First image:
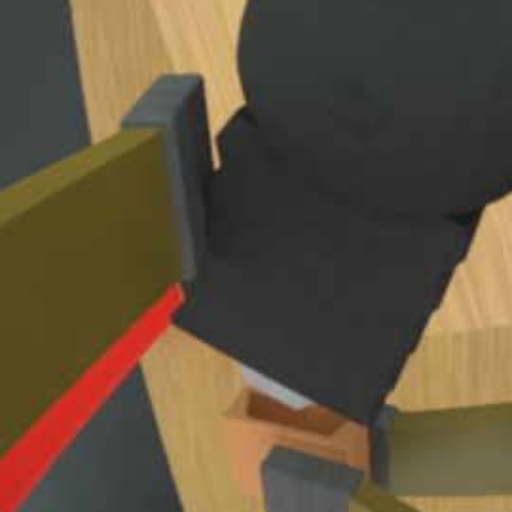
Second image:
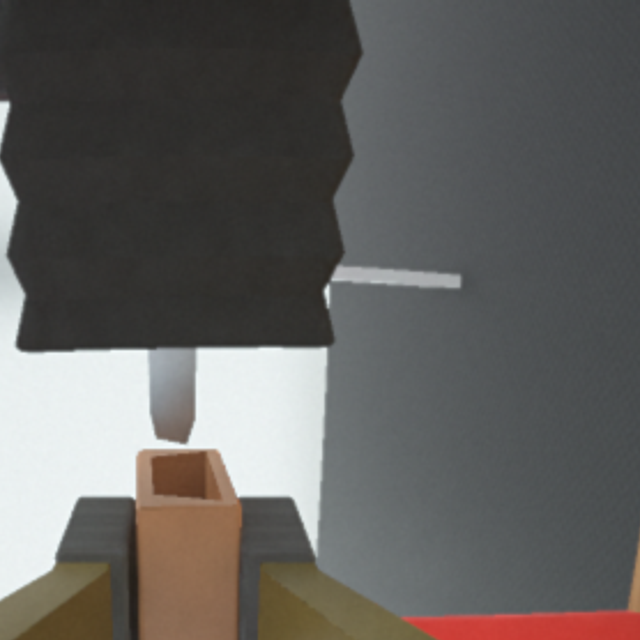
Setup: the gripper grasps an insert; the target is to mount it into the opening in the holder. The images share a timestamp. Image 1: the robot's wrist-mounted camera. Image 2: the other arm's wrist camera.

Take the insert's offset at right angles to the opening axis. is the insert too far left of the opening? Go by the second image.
yes

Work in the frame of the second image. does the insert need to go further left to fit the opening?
no

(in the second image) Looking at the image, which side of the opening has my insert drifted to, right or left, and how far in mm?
Left, 1.7 mm

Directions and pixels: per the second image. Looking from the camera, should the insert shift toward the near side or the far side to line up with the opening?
Near side

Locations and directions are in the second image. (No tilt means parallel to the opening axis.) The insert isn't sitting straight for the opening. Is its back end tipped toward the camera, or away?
Toward

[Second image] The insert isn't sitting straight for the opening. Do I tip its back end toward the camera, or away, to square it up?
Away

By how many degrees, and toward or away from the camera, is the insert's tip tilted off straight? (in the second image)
22 degrees, away from the camera.
